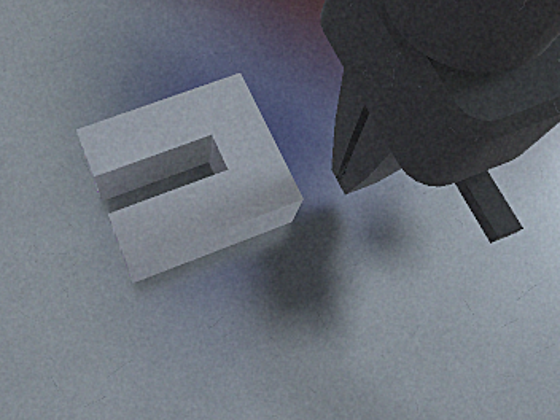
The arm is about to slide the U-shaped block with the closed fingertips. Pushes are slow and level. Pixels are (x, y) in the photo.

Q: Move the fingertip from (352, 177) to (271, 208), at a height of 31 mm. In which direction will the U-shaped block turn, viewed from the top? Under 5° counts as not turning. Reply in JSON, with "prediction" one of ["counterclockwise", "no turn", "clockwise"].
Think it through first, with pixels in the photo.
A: In the photo, it goes mostly left.
The center of mass is at (192, 175). Projected to the push's height, it's at (193, 164).
The push's line passes below the center of mass.
Pushing left, below the center of mass, turns it clockwise.
Answer: {"prediction": "clockwise"}
